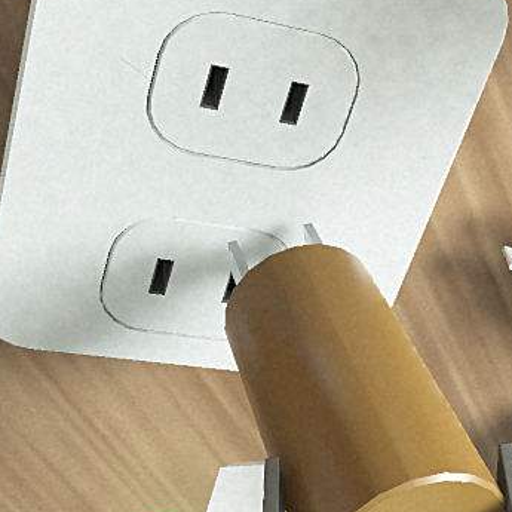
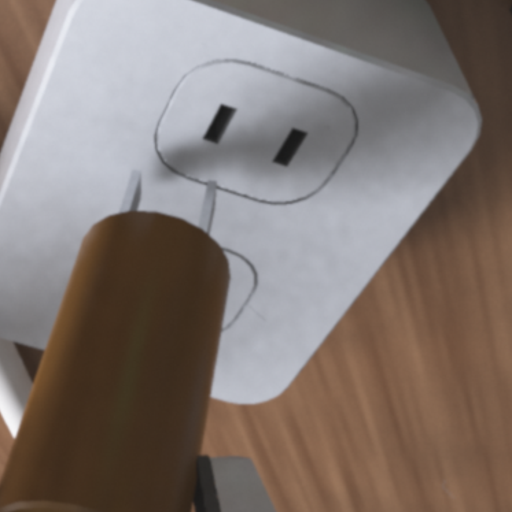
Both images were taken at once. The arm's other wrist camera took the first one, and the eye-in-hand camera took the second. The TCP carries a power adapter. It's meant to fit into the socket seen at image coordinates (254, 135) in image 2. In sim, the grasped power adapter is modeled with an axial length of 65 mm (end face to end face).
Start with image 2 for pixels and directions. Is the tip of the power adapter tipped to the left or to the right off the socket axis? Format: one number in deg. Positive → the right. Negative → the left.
+10.2
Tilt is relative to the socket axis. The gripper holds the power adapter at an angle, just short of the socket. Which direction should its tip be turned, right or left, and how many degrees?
Left, 10.2 degrees
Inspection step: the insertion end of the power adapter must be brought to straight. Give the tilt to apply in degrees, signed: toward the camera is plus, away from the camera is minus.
-2.7°
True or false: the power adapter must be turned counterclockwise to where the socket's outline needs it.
False
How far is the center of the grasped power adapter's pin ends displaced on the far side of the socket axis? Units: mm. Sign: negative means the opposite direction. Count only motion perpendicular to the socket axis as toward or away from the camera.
+6.9
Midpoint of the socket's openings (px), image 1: [198, 282]
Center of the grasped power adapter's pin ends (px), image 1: [271, 246]
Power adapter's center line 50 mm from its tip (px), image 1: [371, 461]
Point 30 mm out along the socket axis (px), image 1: [202, 414]
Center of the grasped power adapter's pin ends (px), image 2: [174, 187]
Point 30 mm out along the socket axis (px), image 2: [271, 262]
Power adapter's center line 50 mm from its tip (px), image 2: [108, 447]
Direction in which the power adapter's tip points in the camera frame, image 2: [0.23, -0.64, 0.73]
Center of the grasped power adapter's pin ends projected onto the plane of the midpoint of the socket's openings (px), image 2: [174, 173]
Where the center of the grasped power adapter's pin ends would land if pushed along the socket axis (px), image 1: [269, 233]
